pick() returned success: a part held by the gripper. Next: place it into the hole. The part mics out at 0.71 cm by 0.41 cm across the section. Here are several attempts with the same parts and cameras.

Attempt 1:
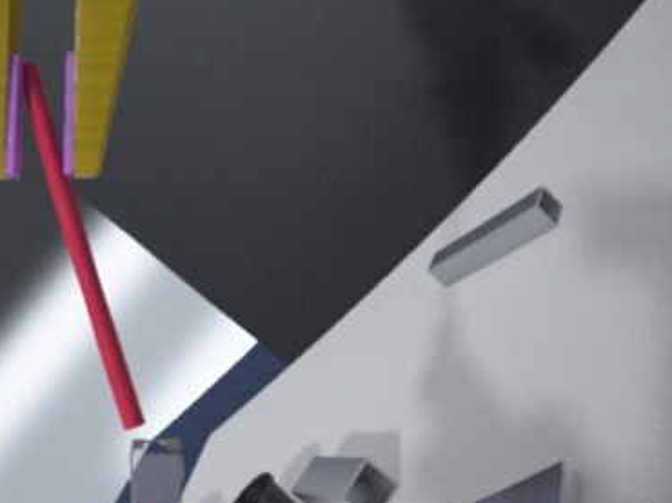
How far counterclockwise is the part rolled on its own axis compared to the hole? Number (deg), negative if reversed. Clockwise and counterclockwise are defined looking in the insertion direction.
0

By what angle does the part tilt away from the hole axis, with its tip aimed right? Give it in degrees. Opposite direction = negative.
18

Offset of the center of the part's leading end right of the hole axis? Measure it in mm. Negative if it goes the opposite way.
-3.7

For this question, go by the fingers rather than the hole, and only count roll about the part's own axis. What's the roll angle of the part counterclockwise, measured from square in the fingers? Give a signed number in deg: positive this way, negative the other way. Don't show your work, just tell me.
-1

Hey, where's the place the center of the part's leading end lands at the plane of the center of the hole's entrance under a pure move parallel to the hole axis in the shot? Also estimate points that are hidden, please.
(135,444)

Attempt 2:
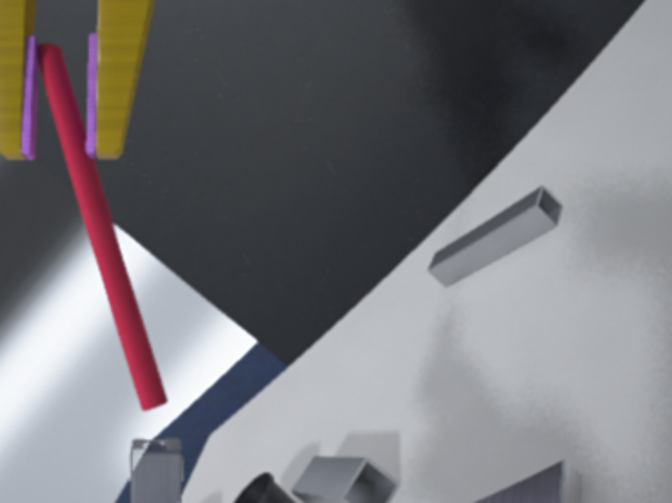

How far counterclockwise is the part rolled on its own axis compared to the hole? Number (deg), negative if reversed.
-30

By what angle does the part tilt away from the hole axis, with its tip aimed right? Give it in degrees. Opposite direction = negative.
17

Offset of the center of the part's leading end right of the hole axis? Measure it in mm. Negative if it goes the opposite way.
-0.1

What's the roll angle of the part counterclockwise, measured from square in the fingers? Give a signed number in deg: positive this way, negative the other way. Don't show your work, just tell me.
-30

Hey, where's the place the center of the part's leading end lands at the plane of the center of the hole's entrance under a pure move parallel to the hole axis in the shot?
(155,442)

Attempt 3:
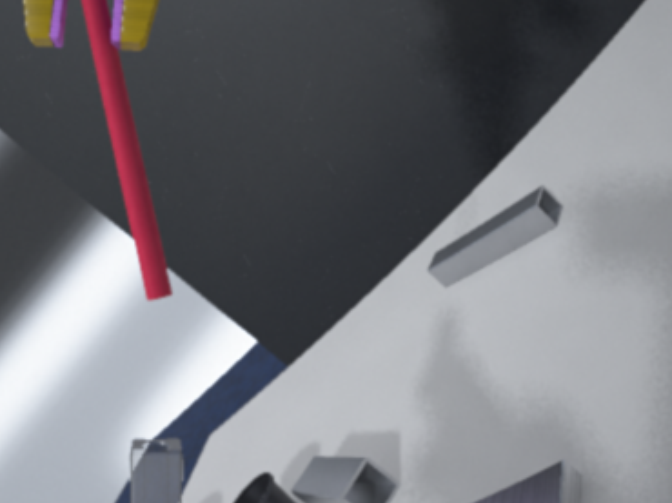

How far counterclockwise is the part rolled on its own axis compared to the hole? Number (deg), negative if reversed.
-26

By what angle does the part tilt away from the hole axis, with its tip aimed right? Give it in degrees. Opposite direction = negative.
13

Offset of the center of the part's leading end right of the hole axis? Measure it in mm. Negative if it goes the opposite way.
0.7

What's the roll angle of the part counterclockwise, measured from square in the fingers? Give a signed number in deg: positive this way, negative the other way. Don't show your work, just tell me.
-26

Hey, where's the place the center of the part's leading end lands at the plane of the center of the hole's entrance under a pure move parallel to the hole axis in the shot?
(160,440)

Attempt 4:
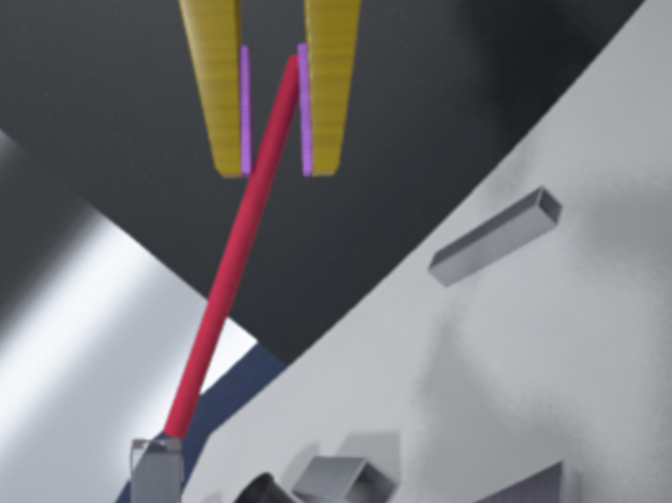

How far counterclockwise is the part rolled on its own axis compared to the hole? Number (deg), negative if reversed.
-12

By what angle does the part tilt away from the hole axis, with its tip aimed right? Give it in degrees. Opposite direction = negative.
-20

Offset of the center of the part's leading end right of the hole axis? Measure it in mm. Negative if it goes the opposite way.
3.0

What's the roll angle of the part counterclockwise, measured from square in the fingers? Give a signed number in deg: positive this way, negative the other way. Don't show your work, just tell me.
2

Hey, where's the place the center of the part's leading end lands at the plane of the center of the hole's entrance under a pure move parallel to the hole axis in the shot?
(173,450)

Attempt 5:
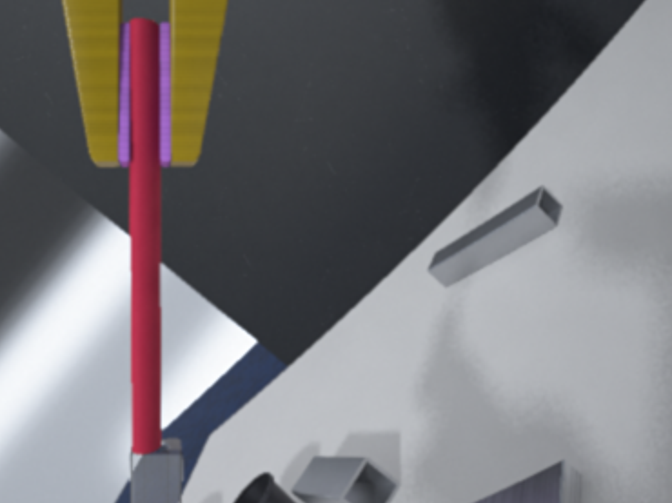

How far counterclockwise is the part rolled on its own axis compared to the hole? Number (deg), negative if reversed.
-31

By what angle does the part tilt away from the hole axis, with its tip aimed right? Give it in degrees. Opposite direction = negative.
0

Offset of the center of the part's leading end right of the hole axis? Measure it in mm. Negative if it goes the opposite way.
-1.6

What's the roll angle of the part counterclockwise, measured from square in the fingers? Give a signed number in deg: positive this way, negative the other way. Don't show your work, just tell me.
-31

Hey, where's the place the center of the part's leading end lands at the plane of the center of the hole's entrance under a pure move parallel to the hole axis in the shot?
(146,451)

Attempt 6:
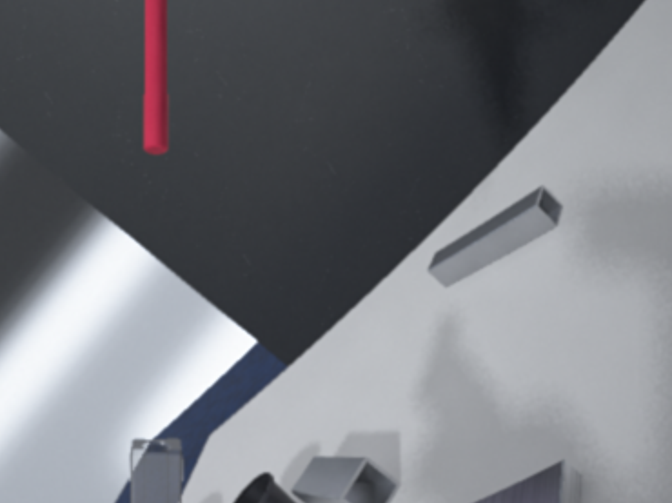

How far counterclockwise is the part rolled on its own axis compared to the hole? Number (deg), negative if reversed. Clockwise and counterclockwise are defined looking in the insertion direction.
0

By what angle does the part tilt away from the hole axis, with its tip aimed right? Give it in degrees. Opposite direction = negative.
0

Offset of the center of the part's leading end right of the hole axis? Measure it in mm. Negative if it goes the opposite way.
0.0

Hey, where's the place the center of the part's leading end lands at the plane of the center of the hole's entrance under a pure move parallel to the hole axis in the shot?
(156,446)

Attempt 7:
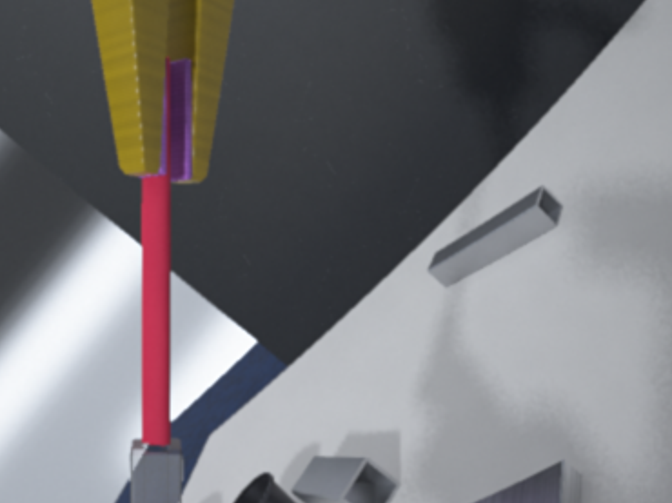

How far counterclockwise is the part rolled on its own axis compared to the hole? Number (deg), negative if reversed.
35

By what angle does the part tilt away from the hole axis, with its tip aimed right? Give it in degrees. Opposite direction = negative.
0

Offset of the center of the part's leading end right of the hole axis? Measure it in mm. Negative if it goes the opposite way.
0.0

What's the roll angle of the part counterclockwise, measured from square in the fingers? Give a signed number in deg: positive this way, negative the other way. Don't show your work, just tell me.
-14

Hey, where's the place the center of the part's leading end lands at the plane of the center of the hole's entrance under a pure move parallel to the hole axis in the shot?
(155,446)

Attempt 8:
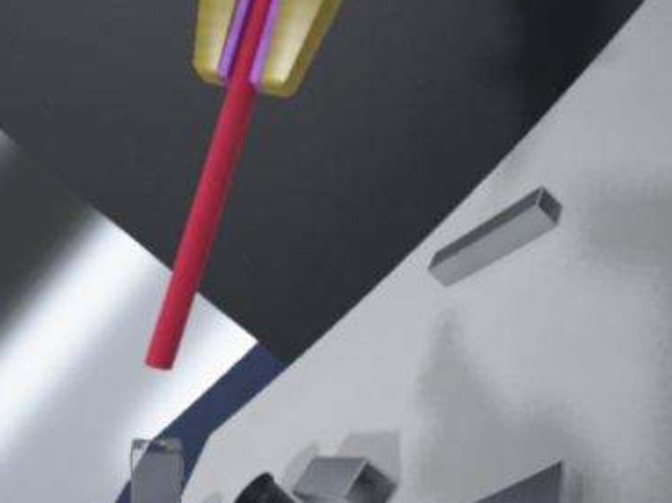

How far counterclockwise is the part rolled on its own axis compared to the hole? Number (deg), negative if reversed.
-26

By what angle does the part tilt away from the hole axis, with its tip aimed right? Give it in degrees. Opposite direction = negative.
-17

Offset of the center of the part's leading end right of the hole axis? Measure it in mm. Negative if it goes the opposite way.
0.3

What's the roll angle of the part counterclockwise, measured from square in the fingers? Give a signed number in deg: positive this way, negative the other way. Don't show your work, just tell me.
-3

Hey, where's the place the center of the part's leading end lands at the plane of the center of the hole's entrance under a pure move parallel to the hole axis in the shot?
(158,459)
